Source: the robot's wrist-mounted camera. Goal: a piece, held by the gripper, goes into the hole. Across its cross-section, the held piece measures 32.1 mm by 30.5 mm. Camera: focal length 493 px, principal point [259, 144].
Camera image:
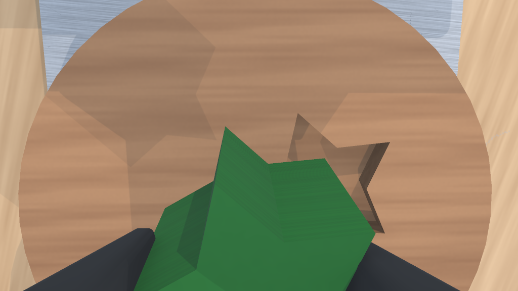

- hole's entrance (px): [321, 189]
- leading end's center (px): [252, 207]
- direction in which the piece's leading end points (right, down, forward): [-0.04, -0.22, 0.98]
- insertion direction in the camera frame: [-0.04, -0.22, 0.98]
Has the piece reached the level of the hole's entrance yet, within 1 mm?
no
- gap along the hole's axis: 16.5 mm
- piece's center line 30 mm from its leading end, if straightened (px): [257, 283]
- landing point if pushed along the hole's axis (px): [251, 182]
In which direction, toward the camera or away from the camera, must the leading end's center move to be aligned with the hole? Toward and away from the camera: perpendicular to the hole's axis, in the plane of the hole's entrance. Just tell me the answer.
away
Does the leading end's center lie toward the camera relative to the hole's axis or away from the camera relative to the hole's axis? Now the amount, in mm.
toward, 6.3 mm
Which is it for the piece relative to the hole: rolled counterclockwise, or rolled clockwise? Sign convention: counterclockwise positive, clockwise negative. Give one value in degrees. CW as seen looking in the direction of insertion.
-1
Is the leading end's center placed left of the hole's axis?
yes
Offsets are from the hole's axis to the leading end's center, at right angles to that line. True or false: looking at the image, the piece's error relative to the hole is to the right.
False
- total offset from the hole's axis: 16.3 mm
